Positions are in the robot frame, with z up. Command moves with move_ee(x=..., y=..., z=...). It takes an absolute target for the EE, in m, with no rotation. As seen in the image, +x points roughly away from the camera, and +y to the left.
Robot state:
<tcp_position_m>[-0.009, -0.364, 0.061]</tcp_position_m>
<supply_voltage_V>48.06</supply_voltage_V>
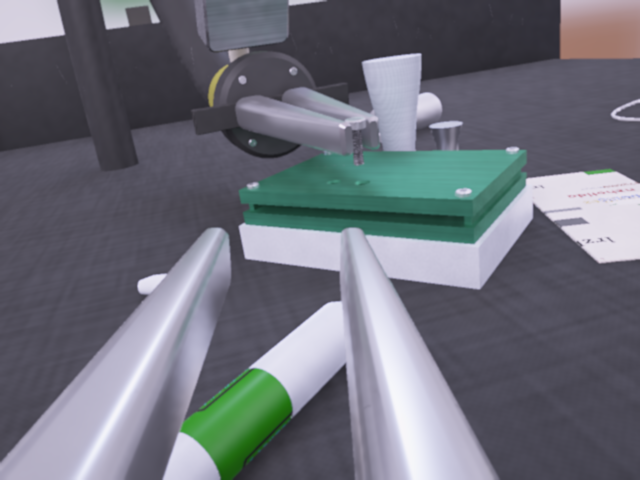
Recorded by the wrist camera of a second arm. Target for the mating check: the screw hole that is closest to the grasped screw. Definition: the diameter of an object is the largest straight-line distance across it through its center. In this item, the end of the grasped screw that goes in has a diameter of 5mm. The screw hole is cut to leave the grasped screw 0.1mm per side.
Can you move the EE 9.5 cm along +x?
move_ee(x=0.086, y=-0.364, z=0.061)
